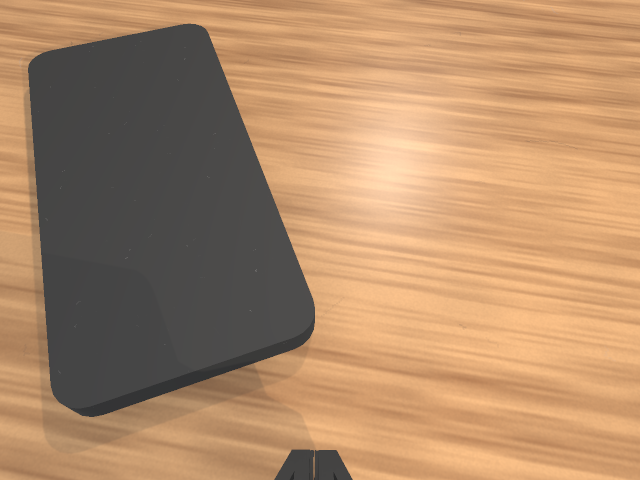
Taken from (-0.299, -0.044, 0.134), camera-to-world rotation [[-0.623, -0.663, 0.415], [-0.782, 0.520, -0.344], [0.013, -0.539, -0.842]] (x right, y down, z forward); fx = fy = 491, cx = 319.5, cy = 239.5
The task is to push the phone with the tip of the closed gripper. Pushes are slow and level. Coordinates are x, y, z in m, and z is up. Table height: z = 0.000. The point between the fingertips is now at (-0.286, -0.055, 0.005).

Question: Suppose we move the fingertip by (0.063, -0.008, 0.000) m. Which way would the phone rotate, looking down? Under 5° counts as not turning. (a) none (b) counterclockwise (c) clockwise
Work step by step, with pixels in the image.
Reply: The push goes from (313, 472) to (204, 271).
In the image, it goes mostly up.
The center of mass is at (151, 174).
The push's line passes through the center of mass.
Pushing up, through the center of mass, slides it with almost no turn.
Answer: a
